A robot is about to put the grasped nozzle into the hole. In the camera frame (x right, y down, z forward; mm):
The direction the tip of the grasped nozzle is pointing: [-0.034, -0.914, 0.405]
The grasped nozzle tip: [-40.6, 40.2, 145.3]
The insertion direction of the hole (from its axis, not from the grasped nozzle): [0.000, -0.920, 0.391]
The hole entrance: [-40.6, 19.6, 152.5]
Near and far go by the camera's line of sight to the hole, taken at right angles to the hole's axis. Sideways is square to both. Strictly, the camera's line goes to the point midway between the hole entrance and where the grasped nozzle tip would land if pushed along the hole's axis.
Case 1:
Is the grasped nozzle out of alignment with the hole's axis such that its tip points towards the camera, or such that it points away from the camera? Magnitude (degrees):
away, 1°

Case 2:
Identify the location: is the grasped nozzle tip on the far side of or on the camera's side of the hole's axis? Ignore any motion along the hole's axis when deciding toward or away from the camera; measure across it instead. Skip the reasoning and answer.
far side

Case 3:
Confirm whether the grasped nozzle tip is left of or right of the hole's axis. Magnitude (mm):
right, 0.4 mm

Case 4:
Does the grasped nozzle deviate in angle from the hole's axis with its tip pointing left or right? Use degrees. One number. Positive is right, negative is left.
-2
